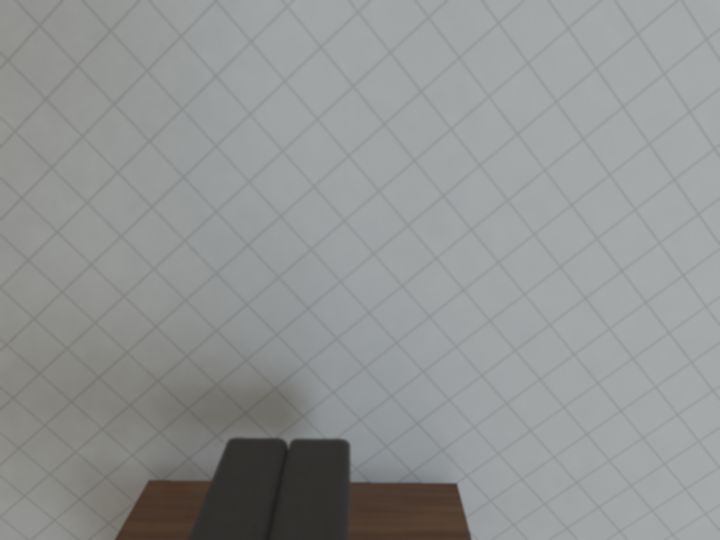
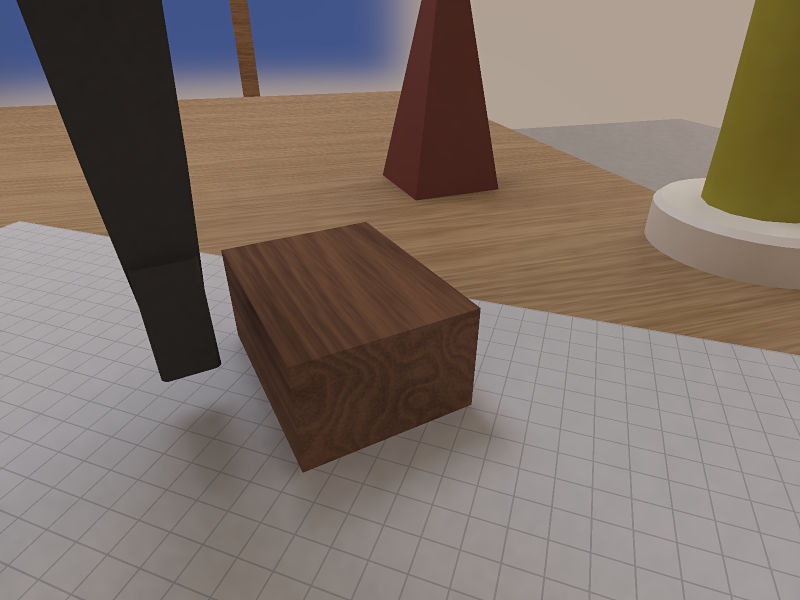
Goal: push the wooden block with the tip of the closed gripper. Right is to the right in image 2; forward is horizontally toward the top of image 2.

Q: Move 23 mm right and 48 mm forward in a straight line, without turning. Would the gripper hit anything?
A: Yes.
